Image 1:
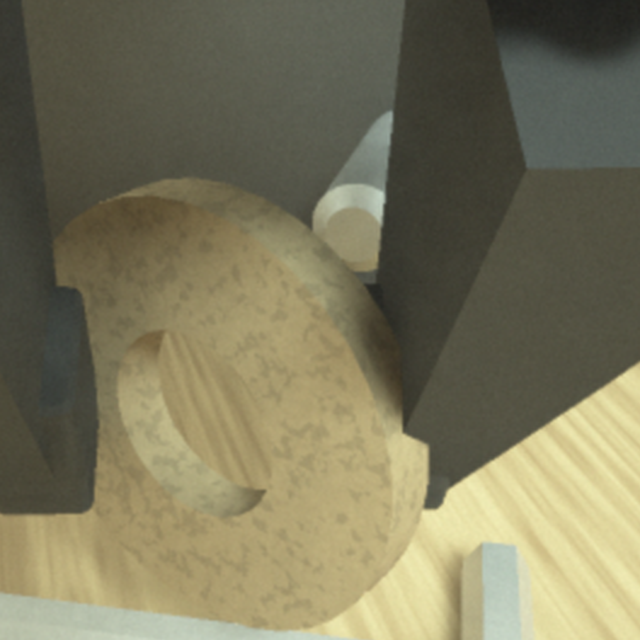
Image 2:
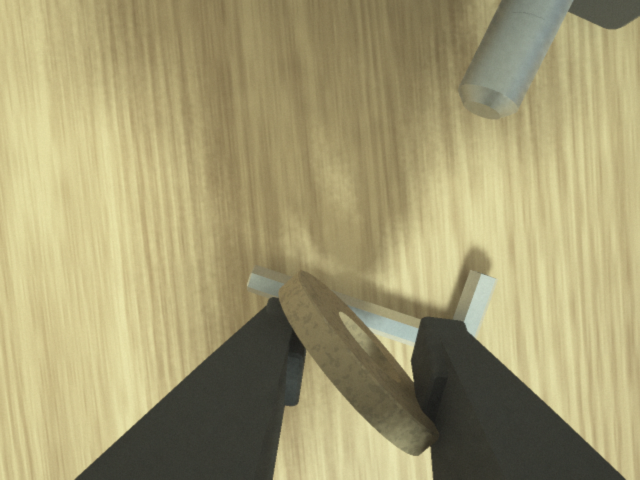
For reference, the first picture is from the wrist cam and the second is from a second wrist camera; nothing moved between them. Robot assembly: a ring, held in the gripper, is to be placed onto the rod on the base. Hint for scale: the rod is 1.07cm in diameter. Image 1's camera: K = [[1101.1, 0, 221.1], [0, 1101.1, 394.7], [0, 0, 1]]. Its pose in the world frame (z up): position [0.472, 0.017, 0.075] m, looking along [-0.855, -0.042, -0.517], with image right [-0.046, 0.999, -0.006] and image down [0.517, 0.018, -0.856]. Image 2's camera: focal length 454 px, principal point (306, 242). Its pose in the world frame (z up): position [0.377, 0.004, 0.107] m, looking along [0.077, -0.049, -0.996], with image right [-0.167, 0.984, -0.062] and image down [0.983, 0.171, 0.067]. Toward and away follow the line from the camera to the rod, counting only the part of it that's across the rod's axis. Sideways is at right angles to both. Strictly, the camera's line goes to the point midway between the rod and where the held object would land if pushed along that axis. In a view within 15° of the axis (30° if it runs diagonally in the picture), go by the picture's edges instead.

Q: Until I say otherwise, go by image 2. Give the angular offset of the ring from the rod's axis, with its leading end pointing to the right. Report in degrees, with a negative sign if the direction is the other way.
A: 21
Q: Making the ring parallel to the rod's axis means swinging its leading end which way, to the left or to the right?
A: left
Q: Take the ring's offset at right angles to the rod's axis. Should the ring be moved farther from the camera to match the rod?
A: Yes
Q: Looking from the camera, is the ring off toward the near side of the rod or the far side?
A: Near side
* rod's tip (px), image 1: (353, 235)
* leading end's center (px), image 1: (231, 400)
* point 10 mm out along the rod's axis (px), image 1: (333, 270)
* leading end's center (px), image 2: (369, 345)
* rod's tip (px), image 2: (481, 110)
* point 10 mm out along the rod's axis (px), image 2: (455, 163)
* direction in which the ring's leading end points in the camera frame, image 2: [0.73, -0.68, -0.09]
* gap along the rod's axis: 44.9 mm
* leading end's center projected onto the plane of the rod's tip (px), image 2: (489, 104)
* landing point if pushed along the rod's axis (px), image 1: (355, 200)
